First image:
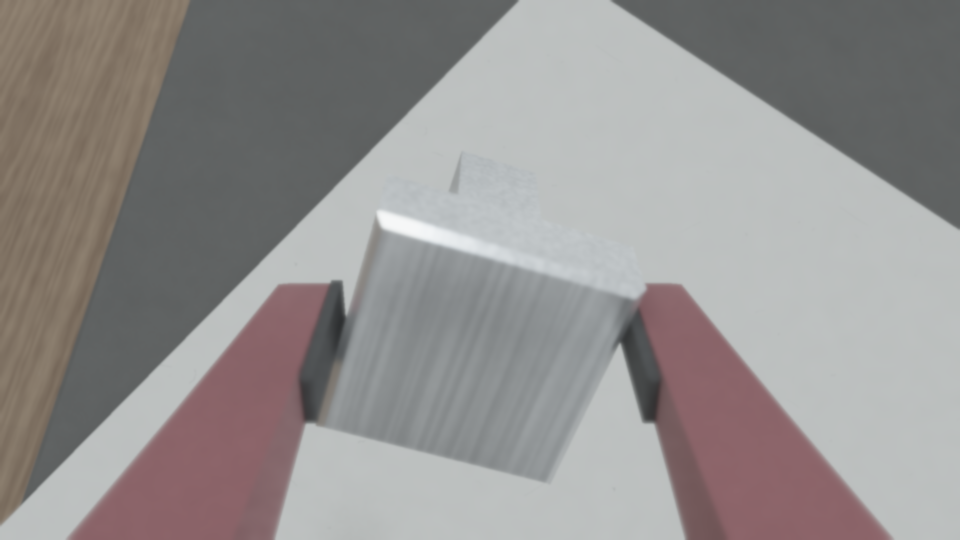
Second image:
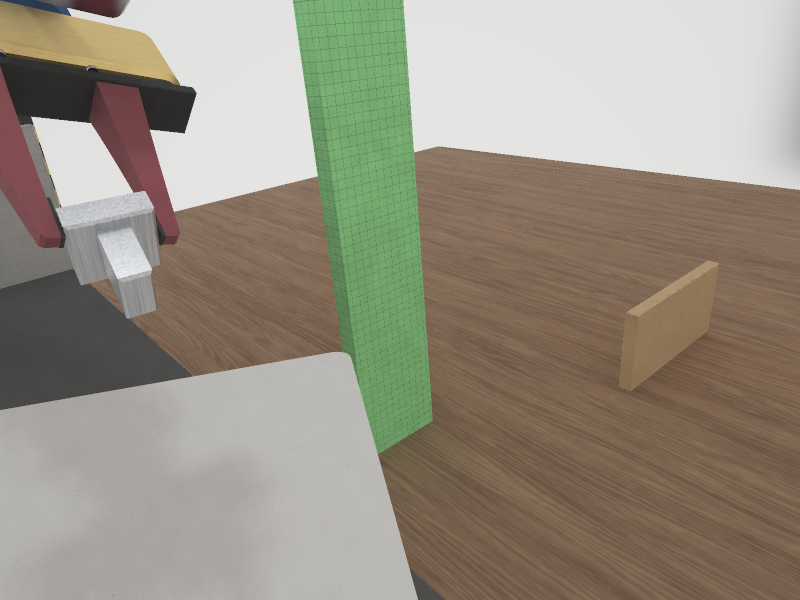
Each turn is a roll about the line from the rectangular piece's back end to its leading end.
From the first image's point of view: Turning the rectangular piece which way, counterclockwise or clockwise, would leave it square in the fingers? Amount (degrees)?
counterclockwise, 18 deg
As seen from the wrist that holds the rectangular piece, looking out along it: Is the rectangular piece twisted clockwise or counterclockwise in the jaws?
clockwise
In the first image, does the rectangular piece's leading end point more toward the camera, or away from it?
away
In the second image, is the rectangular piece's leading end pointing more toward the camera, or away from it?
toward
